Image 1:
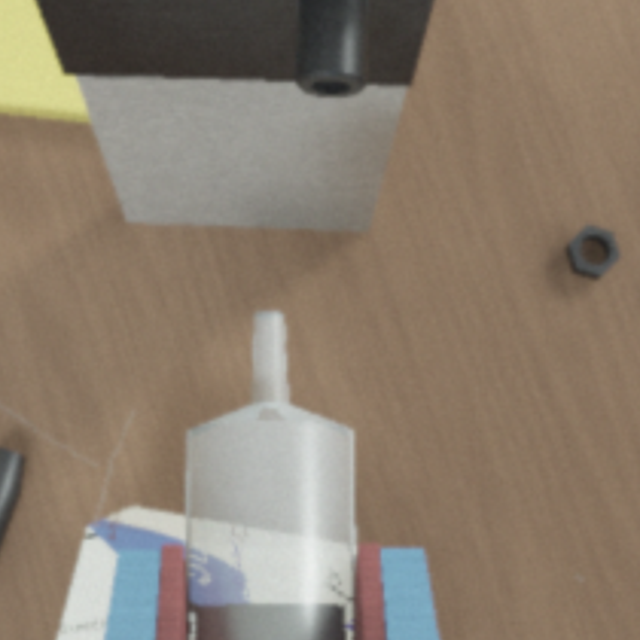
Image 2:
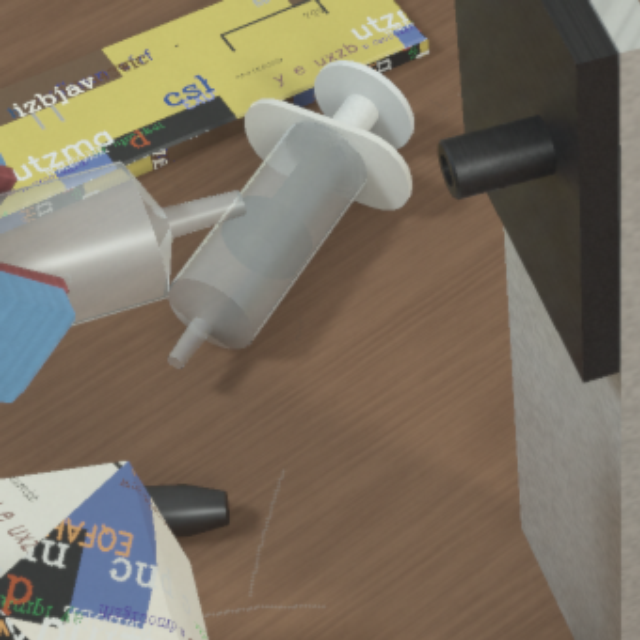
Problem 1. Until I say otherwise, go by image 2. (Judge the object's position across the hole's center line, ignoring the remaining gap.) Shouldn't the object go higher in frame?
No
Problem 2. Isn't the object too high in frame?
Yes
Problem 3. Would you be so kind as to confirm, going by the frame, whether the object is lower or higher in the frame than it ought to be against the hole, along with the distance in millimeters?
Higher, 2.7 mm
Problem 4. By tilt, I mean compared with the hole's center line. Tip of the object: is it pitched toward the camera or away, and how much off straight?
Away, 3°
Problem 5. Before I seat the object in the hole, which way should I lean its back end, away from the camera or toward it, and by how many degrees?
Away from the camera, by 3 degrees.
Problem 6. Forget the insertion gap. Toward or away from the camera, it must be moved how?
Toward the camera
